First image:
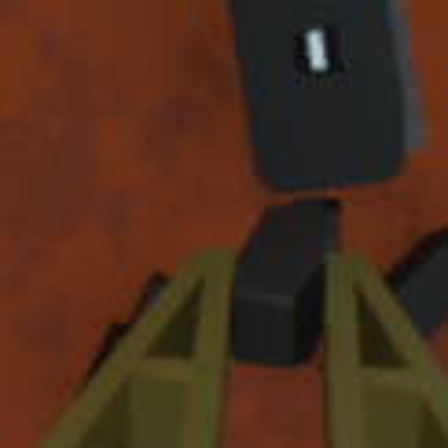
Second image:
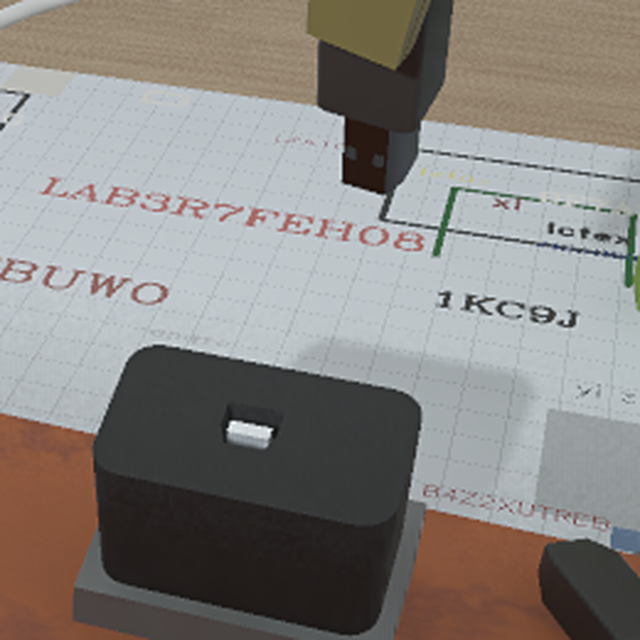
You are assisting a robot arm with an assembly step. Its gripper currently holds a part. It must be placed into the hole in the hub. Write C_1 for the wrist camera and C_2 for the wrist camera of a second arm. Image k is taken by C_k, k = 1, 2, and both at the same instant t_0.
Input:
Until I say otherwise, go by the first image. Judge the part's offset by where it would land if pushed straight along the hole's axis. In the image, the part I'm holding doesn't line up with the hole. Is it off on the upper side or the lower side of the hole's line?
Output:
lower
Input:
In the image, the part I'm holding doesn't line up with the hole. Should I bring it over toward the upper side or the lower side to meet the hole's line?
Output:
upper
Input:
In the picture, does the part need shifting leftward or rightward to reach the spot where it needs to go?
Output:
It needs shifting leftward.
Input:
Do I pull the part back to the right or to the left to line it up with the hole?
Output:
left
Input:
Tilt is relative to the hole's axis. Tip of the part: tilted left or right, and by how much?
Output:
Right by 5°
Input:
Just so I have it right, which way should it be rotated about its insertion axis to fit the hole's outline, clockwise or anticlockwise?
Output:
Anticlockwise
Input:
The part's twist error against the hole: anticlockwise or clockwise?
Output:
The twist error is clockwise.
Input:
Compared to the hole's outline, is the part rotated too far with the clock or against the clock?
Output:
with
